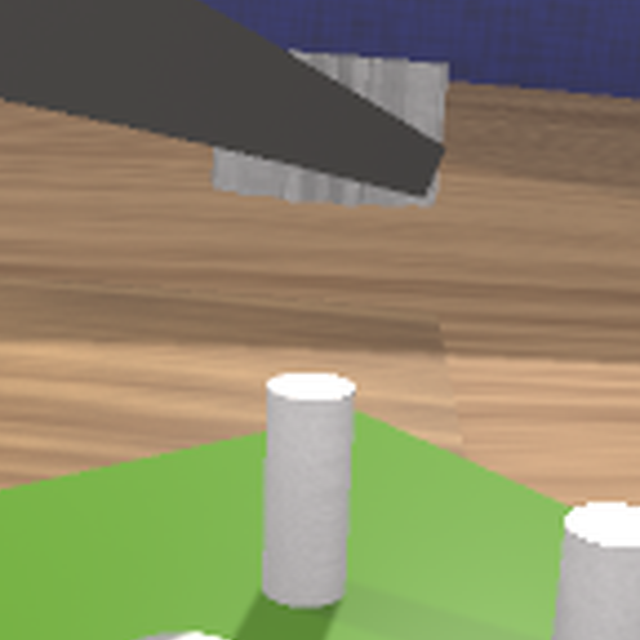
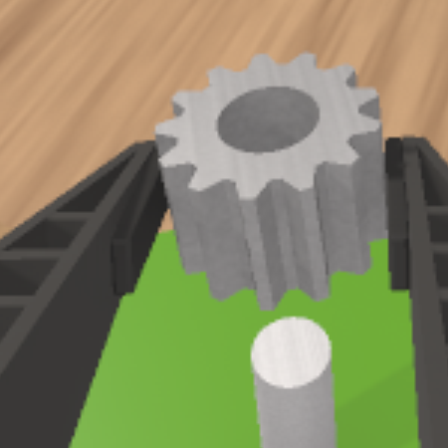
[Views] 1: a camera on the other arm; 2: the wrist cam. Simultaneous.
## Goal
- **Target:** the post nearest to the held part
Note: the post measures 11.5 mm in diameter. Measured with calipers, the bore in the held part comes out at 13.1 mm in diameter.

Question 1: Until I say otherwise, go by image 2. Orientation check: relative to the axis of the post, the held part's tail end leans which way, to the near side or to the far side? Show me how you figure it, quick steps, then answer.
Leading end at (284, 223)
10 mm back along its center line: (275, 165)
If it were straight, that would be at (280, 169)
The difference has a component of 4.8 px to the far side
At about 5.68 px/mm, that's 4.8 / 5.68 = 0.8 mm
Its tail end leans asin(0.8 / 10) = 5° that way, so its leading end points to the near side
Answer: far side
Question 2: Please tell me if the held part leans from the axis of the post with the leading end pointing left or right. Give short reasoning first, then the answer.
Leading end at (284, 223)
10 mm back along its center line: (275, 165)
If it were straight, that would be at (280, 169)
The difference has a component of 4.2 px left
At about 7.81 px/mm, that's 4.2 / 7.81 = 0.5 mm
Its tail end leans asin(0.5 / 10) = 3° that way, so its leading end points right
Answer: right
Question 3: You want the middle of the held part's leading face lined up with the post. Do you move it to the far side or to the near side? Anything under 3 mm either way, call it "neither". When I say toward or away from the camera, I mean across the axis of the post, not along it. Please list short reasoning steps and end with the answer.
Image 2: leading end at (284, 223), post at (291, 351)
Image 1: leading end at (323, 193), post at (311, 385)
Let g be the gap along the axis, d the offset away from image 2's camera, and s the offset to the right in image 2
s ≈ 0.7 mm
In image 2 it looks 15.6 mm out along the axis: 0.59 g + 0.81 d = 15.6
In image 1 it looks 24.5 mm out along the axis: 0.95 g + 0.16 d - 0.26 s = 24.5
Solving: g = 25.9 mm, d = 0.4 mm
Answer: neither
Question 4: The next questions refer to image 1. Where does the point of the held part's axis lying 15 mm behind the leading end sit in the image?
(332, 75)
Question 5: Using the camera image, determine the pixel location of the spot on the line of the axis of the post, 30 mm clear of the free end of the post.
(318, 160)
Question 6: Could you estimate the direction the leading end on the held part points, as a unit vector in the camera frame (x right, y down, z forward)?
[-0.07, 0.95, 0.30]
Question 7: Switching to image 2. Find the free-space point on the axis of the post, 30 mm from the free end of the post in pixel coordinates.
(277, 204)
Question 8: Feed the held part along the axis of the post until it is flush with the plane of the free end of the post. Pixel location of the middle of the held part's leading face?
(295, 348)
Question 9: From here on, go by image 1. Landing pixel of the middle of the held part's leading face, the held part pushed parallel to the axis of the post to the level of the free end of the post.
(316, 386)
